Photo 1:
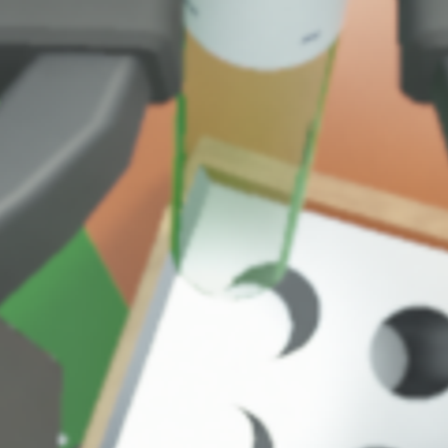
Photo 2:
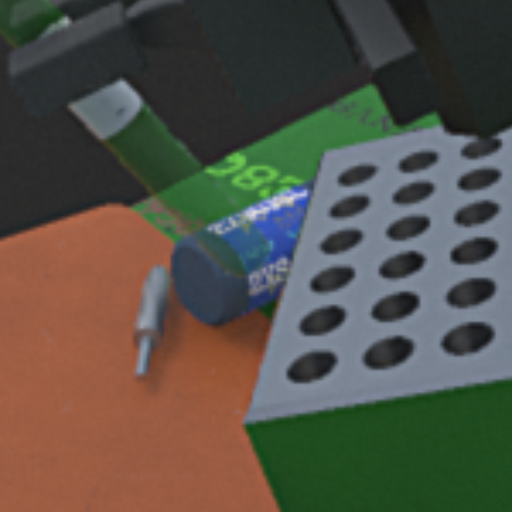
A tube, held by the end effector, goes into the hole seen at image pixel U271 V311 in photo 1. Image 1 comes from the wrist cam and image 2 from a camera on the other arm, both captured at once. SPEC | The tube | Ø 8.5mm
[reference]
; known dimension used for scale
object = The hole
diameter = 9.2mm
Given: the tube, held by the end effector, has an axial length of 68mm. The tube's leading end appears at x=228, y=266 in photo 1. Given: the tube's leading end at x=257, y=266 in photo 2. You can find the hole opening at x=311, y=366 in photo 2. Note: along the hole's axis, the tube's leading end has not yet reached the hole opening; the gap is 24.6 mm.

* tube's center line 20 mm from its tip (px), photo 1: x=245, y=131
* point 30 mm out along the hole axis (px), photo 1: x=311, y=288
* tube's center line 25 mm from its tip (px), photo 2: x=157, y=159
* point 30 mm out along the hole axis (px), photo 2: x=254, y=220
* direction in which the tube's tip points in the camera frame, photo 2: [0.61, 0.71, 0.36]
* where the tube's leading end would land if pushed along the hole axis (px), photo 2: x=305, y=387
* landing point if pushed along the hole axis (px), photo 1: x=212, y=288
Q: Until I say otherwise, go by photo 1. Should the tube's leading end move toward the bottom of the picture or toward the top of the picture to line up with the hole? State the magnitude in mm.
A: 2.0 mm down
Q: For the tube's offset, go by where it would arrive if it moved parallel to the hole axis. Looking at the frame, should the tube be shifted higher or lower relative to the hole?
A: Lower
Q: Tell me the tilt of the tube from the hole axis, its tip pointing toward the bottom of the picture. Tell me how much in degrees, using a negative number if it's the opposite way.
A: 19
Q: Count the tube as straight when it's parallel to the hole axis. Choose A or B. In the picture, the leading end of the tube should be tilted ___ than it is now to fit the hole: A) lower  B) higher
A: B
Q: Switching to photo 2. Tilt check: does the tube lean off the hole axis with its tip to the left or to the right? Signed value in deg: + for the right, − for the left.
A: 19
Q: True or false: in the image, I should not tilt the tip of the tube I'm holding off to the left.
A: False
